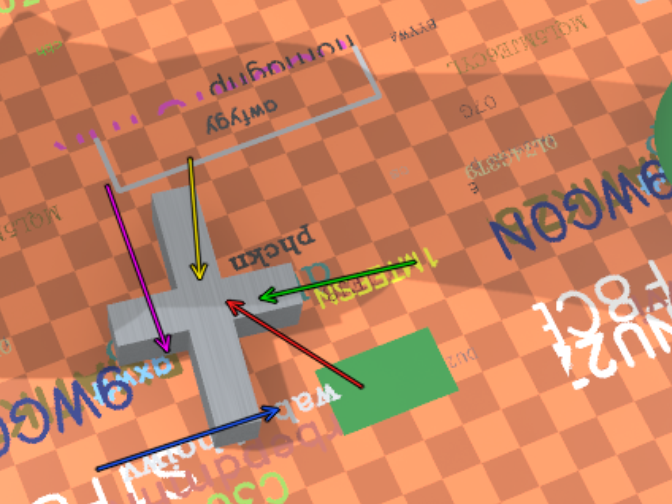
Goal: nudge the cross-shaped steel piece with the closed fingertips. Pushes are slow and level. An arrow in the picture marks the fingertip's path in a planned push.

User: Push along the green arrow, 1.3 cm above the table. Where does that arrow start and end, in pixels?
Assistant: From [414, 262] to [261, 298]

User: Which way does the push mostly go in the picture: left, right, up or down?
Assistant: left

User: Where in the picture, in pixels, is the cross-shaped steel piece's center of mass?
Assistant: [204, 314]

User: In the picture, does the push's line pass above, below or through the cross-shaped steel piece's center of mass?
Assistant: Through it

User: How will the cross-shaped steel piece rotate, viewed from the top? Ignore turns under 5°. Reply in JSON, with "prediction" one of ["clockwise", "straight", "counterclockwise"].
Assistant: {"prediction": "straight"}
